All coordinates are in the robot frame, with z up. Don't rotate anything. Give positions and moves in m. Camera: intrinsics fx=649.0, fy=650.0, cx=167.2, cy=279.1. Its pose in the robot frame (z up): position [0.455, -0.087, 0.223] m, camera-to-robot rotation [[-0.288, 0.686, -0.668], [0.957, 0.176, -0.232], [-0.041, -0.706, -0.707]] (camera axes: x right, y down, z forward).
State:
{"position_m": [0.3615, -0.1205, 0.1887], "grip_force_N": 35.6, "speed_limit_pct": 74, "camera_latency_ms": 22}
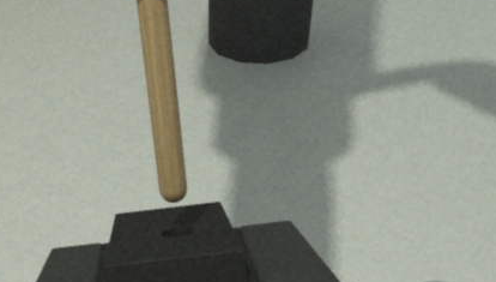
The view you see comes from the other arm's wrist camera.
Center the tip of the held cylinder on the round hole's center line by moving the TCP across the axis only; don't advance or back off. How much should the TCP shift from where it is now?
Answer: [0.0000, 0.0000, 0.0000]
